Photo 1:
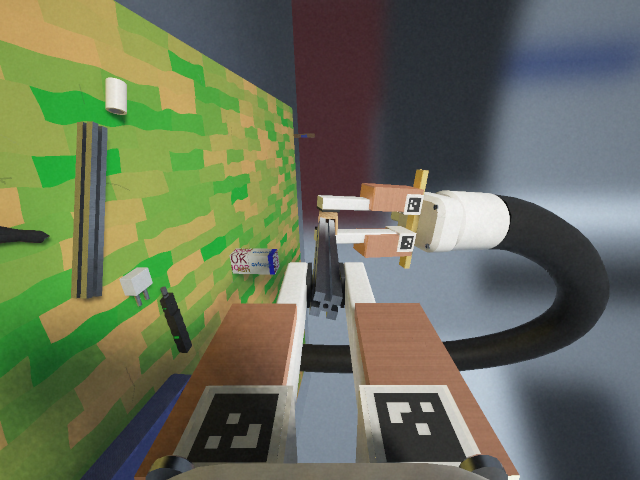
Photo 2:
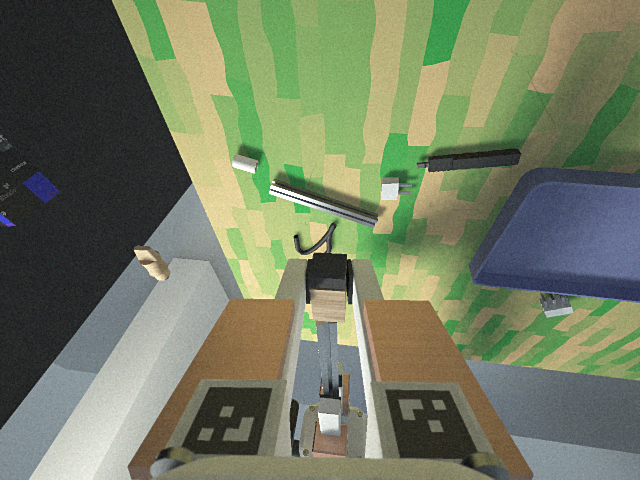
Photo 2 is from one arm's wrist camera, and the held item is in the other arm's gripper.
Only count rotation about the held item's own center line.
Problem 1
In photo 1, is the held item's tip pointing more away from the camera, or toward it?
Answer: away
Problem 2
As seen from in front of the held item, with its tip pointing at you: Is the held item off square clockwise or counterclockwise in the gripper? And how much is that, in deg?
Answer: counterclockwise, 15°
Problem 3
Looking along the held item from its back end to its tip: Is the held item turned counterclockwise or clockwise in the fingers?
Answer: clockwise
